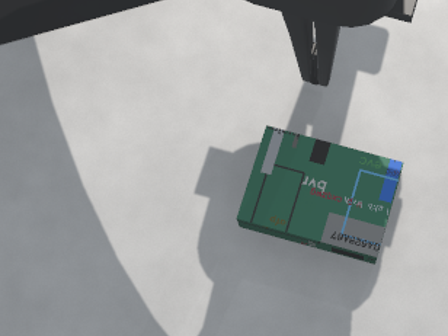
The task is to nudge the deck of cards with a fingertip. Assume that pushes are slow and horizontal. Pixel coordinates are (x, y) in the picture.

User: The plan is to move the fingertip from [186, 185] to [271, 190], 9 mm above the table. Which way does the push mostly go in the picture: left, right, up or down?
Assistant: right

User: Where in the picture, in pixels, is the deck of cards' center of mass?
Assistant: [320, 194]

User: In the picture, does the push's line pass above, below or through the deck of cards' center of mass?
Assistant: Through it

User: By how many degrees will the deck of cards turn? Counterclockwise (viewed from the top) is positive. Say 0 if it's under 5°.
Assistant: 0
